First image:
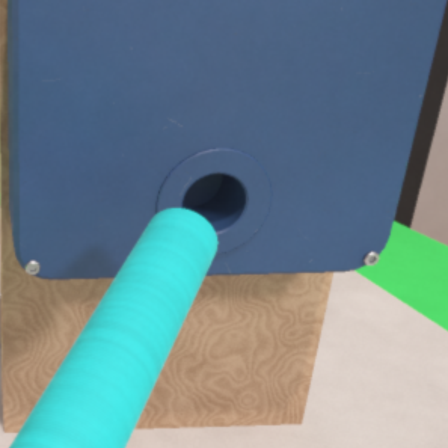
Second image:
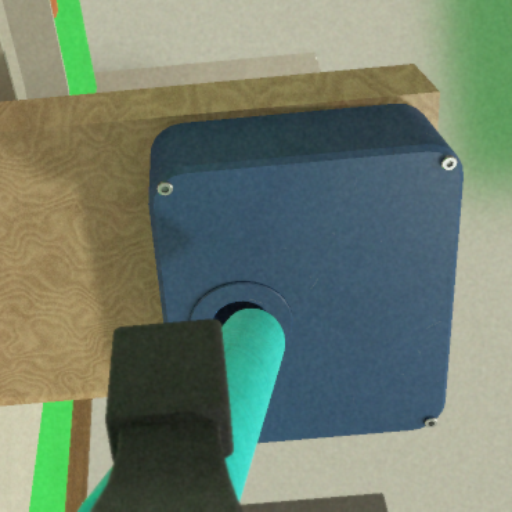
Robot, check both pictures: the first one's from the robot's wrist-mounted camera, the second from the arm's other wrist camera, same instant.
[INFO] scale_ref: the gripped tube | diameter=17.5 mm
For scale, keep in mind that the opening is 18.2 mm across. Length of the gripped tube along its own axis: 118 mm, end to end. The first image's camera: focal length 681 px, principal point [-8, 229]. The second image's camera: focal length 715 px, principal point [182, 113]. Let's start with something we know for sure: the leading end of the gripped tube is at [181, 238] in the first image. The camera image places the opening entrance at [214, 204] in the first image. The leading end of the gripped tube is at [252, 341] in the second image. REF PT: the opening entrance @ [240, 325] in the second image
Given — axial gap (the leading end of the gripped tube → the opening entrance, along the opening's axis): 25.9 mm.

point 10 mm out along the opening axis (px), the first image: [226, 218]
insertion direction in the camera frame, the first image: [-0.02, -0.41, 0.91]
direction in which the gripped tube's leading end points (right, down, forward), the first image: [0.48, -0.52, 0.71]
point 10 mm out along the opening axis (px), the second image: [244, 348]
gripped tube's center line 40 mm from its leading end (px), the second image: [232, 379]
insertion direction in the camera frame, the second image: [-0.02, -0.41, 0.91]
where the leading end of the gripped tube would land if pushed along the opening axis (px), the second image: [243, 281]
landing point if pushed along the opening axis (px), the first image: [156, 200]
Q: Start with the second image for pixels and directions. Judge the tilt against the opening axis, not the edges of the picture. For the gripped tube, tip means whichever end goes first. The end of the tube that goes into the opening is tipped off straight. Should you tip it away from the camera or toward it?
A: toward
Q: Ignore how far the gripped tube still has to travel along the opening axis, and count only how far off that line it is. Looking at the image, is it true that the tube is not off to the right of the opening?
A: No
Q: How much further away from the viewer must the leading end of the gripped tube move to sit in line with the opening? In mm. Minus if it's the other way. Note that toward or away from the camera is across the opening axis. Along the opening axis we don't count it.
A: 16.6
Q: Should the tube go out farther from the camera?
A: Yes
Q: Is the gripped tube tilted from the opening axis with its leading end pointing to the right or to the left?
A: right
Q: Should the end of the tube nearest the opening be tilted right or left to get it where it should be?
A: left
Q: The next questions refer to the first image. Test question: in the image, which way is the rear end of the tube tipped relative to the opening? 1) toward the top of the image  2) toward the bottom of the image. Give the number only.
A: 2
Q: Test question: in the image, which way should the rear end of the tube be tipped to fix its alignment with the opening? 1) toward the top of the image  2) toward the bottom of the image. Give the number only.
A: 1
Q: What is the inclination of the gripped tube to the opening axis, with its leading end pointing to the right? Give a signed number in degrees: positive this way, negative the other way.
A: 30
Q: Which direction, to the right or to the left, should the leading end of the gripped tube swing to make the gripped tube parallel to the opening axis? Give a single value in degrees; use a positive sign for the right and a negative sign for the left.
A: -30
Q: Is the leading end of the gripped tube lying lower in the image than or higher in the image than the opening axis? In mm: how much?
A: higher, 1.4 mm
